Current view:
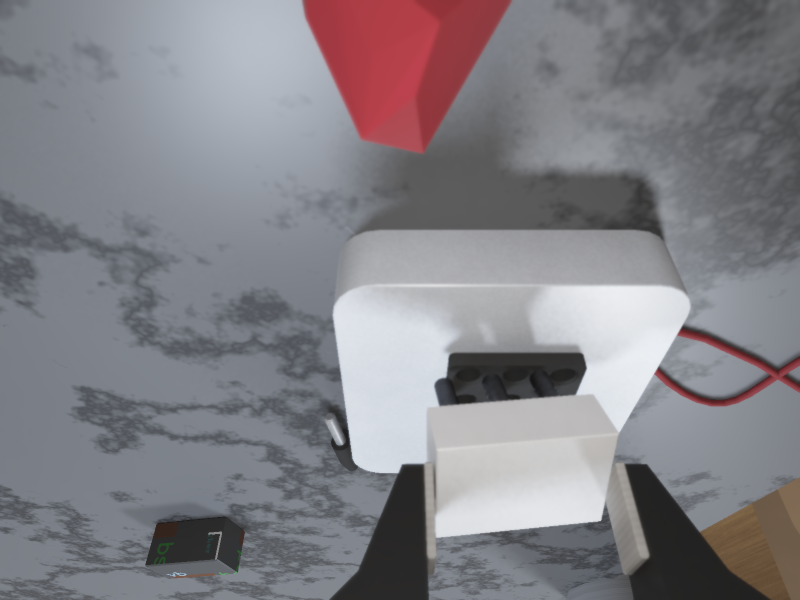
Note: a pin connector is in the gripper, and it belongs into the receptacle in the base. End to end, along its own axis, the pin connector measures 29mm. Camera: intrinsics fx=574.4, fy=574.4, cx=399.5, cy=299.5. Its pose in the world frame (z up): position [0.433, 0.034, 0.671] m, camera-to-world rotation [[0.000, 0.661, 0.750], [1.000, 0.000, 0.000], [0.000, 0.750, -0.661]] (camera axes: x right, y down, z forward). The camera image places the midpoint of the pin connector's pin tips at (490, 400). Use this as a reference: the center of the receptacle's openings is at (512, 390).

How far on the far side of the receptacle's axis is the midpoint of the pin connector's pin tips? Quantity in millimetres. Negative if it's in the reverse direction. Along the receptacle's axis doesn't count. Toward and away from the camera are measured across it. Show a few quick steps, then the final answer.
Leading end at (490, 400), receptacle at (512, 390)
Gap along the axis ≈ 5.3 mm
Pushed straight in, it lands at (487, 383)
Its miss has a component of 9.6 px to the near side
Scale that way ≈ 2.08 px/mm
Offset = 9.6 / 2.08 = 4.6 mm
Answer: -4.6
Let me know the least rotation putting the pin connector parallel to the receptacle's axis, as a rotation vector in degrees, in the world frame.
[6, 21, 0]
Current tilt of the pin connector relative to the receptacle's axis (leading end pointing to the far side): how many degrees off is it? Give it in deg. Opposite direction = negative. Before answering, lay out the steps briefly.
If it were straight, the pin connector would be seen about 59° from end-on
It's seen about 40° from end-on
Its rear end leans 59 - 40 = 19° to the near side, so its leading end points to the far side
Answer: 19
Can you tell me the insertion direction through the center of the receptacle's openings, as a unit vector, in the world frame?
[0.00, 0.00, -1.00]
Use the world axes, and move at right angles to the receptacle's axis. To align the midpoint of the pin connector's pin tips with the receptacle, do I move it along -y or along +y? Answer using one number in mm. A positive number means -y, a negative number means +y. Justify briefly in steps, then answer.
Move right ≈ 6.1 mm, along [-0.20, 0.98, 0.00]
Move to the far side ≈ 4.6 mm, along [0.98, 0.20, 0.00]
y: 6.1 × 0.98 + 4.6 × 0.2 = 6.9 mm
Answer: -6.9
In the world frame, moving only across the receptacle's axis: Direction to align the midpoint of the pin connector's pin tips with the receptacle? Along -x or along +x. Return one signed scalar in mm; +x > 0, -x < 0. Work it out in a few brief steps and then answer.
Move right ≈ 6.1 mm, along [-0.20, 0.98, 0.00]
Move to the far side ≈ 4.6 mm, along [0.98, 0.20, 0.00]
x: 6.1 × -0.2 + 4.6 × 0.98 = 3.3 mm
Answer: 3.3
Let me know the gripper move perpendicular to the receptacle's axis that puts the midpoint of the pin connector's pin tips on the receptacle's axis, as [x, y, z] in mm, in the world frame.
[3.3, 6.9, 0.0]
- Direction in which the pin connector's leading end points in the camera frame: [-0.10, -0.46, 0.88]
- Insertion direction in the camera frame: [0.00, -0.75, 0.66]
